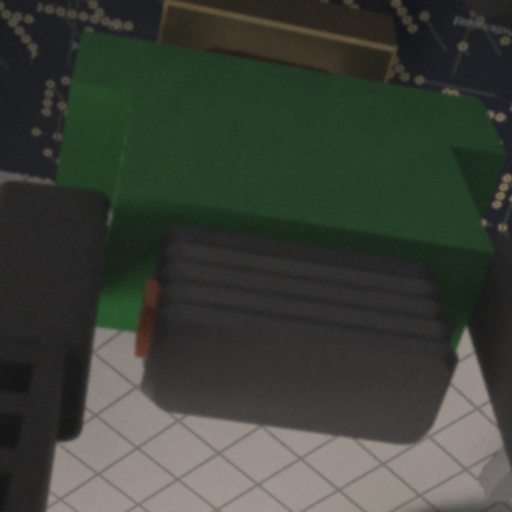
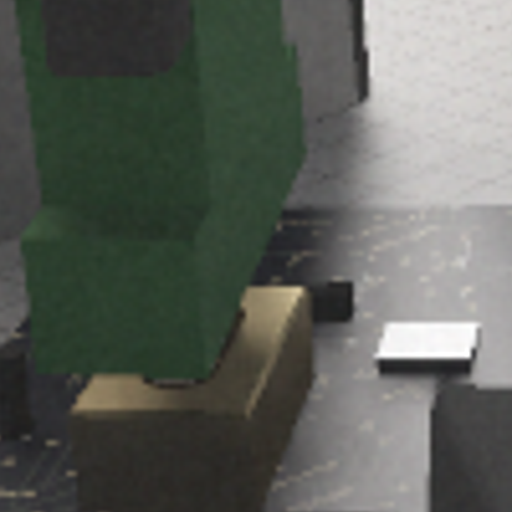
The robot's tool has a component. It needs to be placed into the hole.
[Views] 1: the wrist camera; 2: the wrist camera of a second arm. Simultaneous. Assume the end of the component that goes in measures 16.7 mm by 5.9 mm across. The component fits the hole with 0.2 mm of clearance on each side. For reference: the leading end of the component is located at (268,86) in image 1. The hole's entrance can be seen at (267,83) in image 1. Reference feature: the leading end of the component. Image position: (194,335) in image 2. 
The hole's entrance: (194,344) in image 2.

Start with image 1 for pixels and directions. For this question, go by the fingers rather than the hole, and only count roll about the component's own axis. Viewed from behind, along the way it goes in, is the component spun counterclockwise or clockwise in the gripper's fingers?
clockwise
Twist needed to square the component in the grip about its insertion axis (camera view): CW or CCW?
CCW
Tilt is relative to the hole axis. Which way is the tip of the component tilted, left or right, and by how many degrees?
Left, 4.2 degrees
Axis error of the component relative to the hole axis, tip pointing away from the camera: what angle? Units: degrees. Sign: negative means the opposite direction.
+0.6
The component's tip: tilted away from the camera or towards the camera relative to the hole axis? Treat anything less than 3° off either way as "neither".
neither
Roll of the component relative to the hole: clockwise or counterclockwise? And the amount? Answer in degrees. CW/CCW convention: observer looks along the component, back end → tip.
0.0°
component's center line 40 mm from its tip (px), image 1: (294,329)
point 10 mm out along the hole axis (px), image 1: (264,130)
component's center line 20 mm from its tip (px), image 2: (171,110)
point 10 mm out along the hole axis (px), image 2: (183,229)
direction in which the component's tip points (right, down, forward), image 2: [0.10, 0.97, 0.21]
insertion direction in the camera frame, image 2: [0.10, 0.99, 0.14]
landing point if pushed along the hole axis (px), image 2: (195,344)
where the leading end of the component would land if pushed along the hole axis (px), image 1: (268,83)
